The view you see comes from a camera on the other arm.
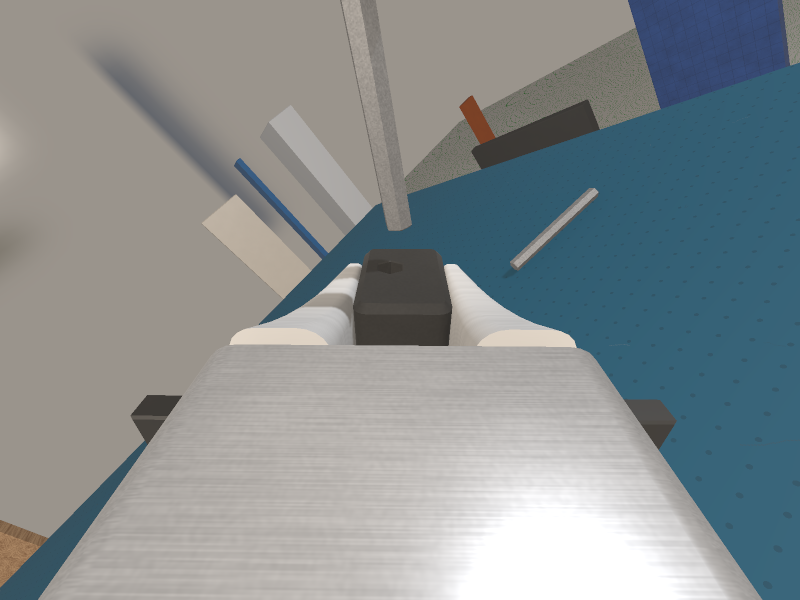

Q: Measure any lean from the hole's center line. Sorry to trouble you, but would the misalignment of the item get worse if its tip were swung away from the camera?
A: Yes
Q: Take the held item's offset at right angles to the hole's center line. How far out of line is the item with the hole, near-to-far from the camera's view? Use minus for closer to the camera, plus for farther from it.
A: +3 mm
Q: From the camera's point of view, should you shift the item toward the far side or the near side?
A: The near side
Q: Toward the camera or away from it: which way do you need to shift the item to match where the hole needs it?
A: Toward
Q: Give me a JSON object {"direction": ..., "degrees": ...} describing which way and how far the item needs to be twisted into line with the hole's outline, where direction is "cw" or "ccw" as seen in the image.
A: {"direction": "cw", "degrees": 11}
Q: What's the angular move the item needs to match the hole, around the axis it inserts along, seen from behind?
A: 11 degrees clockwise
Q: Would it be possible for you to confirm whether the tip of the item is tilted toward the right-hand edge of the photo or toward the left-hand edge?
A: It is tilted toward the right-hand edge.
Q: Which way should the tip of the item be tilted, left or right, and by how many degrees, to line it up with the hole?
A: Left, 10 degrees
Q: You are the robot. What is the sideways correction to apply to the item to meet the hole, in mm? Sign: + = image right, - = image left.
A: -3 mm
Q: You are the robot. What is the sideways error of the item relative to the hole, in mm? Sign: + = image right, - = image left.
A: +3 mm
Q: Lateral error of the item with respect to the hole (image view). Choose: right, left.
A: Right
